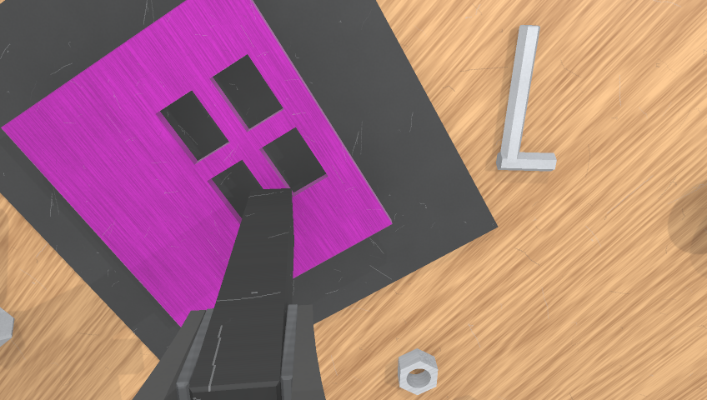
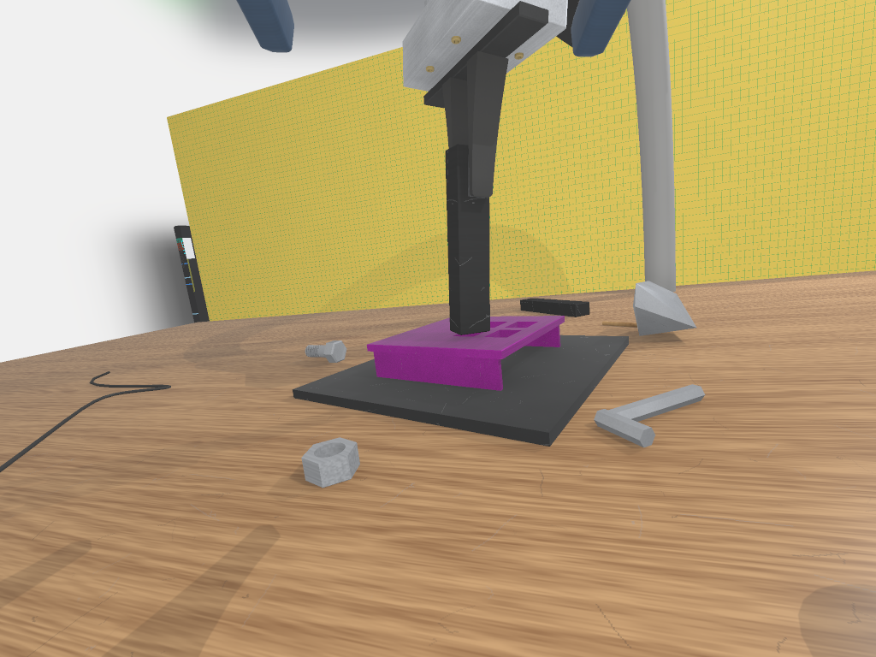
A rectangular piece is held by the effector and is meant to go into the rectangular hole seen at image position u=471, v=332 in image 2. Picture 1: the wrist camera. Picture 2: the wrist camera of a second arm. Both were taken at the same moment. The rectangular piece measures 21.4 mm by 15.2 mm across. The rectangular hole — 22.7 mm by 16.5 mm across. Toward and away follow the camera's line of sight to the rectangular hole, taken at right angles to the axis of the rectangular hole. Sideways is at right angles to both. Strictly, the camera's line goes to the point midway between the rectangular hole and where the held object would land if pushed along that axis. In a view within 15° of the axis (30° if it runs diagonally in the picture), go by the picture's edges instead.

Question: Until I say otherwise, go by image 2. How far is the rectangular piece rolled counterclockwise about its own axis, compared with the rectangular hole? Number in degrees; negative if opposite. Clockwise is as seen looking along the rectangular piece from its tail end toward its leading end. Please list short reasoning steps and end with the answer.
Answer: Across its leading end, its midline runs from (456, 333) to (483, 329)
Matched to the rectangular hole, that would run from (461, 334) to (477, 328)
So it's rolled about 31° clockwise
Final answer: -31

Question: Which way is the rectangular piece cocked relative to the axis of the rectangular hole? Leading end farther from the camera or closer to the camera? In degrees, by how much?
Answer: 2 degrees farther

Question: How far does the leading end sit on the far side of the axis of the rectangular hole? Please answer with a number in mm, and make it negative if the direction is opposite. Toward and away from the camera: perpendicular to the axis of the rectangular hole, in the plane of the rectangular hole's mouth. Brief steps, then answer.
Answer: Image 2: leading end at (469, 331), rectangular hole at (471, 332)
Image 1: leading end at (273, 214), rectangular hole at (242, 194)
Let g be the gap along the axis, d the offset away from image 2's camera, and s the offset to the right in image 2
s ≈ -0.7 mm
In image 2 it looks 1.2 mm out along the axis: 0.98 g + 0.19 d = 1.2
In image 1 it looks 14.1 mm across the axis (right is positive): -1.0 d - 0.02 s = 14.1
Solving: g = 4.0 mm, d = -14.1 mm
Final answer: -14.1

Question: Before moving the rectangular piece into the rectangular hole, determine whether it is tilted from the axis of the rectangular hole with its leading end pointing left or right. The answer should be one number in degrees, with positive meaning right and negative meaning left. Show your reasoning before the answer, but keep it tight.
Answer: Leading end at (469, 331)
50 mm back along its center line: (468, 253)
If it were straight, that would be at (462, 253)
The difference has a component of 6.3 px right
At about 1.6 px/mm, that's 6.3 / 1.6 = 3.9 mm
Its tail end leans asin(3.9 / 50) = 4° that way, so its leading end points left
Final answer: -4

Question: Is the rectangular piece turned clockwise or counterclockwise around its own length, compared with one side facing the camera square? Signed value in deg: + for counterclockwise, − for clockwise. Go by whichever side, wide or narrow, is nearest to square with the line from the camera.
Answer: +29

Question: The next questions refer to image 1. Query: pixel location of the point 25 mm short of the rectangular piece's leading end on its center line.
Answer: (269, 240)

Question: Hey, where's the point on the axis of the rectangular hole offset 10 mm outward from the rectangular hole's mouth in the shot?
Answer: (237, 203)

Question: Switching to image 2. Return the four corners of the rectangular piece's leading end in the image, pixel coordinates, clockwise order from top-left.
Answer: (451, 331), (477, 327), (488, 331), (461, 335)

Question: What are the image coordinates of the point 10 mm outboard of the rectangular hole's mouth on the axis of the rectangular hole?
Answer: (469, 318)

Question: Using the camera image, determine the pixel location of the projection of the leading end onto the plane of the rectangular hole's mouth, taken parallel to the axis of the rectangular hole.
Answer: (470, 337)

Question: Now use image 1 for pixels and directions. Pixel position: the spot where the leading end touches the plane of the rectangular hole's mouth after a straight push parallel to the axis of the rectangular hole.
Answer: (274, 210)

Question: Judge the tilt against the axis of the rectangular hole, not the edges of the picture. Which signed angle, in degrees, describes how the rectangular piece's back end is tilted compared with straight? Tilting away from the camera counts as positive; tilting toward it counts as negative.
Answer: -4°

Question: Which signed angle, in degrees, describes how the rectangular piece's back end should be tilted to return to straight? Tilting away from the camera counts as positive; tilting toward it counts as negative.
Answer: +4°
